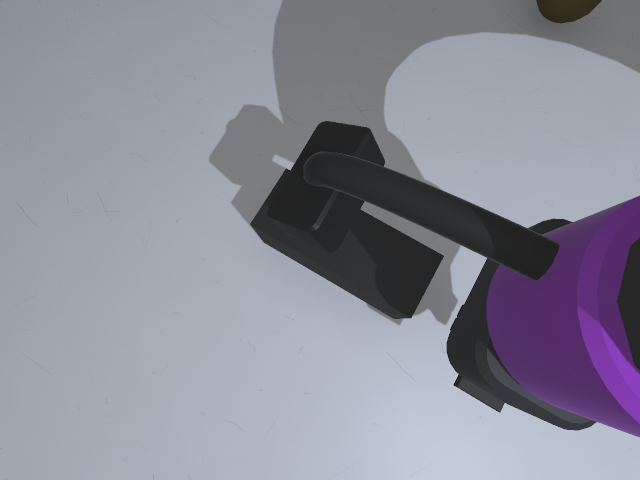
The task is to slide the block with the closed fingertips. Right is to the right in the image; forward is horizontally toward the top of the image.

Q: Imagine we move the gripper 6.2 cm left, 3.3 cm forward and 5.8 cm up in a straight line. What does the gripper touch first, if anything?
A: The block
